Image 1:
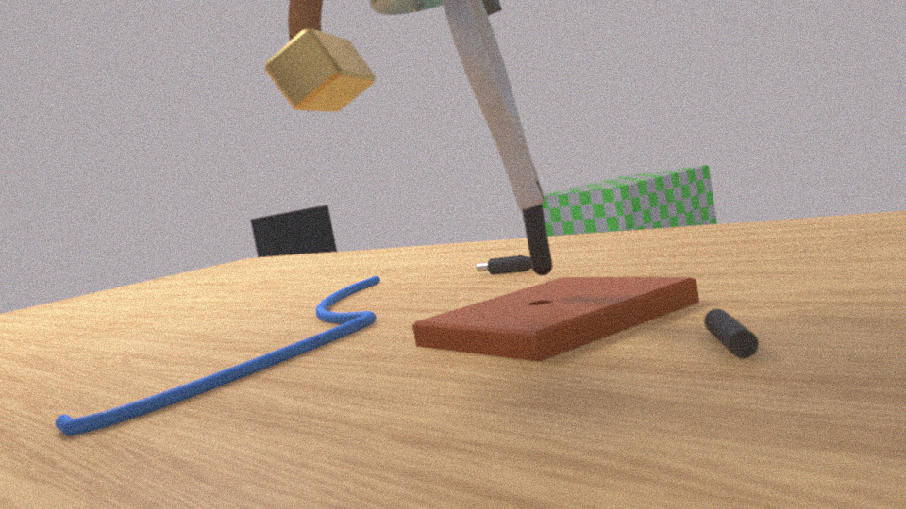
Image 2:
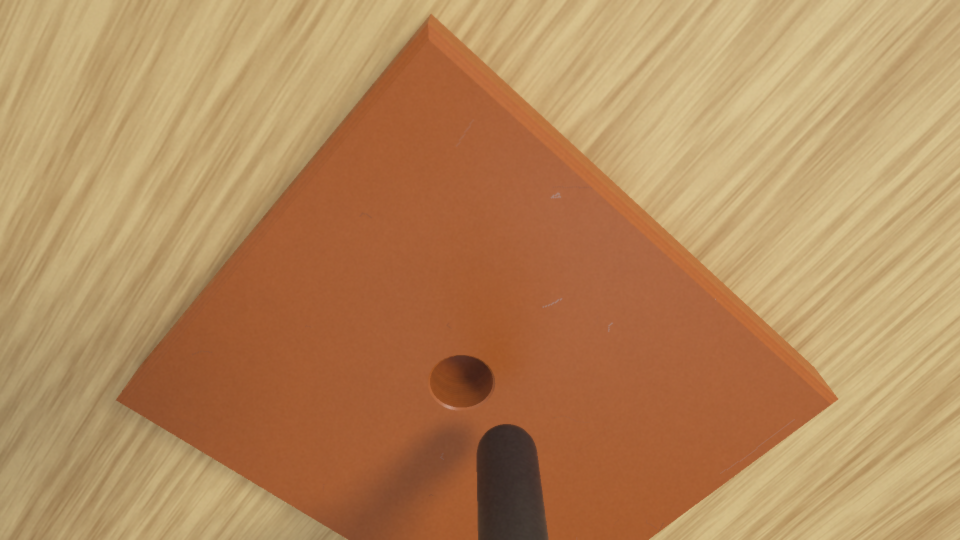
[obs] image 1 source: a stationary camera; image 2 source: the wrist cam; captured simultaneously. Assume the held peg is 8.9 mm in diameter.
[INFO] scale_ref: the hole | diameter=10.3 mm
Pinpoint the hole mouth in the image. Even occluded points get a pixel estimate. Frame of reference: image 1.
[540, 302]
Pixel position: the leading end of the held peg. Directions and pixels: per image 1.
[543, 275]
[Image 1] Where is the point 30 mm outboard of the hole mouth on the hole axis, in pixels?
[528, 232]
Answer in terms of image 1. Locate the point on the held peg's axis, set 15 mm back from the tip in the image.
[537, 240]
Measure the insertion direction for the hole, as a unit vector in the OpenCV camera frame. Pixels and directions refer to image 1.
[0.17, 0.98, 0.10]
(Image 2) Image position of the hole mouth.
[461, 383]
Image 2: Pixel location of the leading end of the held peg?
[505, 435]
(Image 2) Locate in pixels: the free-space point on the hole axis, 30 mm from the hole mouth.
[460, 522]
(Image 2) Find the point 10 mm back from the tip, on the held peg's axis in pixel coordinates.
[508, 481]
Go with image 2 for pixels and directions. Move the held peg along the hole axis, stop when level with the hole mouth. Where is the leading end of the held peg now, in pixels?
[502, 395]
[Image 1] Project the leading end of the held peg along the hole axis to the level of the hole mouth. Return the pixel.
[547, 298]
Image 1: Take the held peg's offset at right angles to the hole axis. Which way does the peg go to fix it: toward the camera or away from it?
Toward the camera, 6 mm.
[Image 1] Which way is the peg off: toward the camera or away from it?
Away from the camera, 6 mm.
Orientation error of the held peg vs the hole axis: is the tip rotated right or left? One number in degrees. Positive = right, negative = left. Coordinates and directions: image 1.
0
